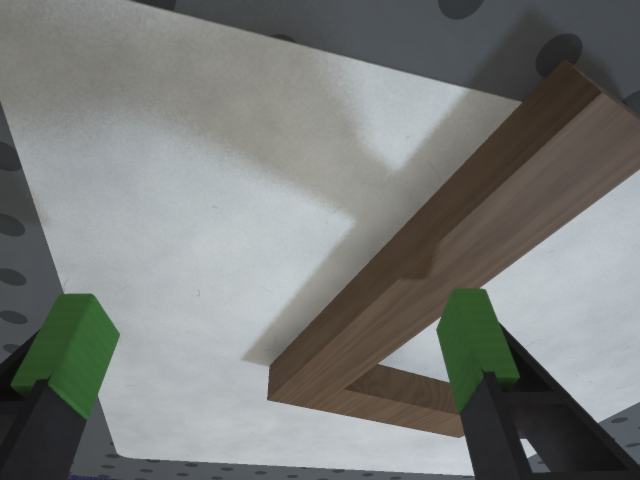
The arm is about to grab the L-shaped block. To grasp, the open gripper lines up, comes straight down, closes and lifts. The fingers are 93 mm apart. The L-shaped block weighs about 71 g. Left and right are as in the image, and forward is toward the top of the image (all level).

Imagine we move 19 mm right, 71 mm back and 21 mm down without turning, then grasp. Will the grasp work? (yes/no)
yes

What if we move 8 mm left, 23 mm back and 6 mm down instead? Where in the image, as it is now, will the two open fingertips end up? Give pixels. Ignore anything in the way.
[117, 339] and [400, 335]
